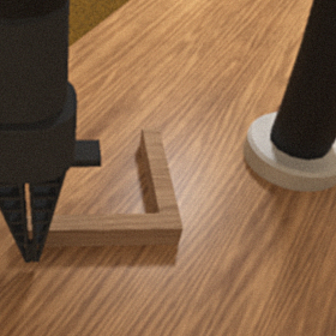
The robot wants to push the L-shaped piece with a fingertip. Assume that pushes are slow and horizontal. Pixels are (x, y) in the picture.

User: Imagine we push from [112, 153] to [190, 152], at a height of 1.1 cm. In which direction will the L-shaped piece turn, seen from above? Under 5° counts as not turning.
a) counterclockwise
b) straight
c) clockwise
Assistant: c
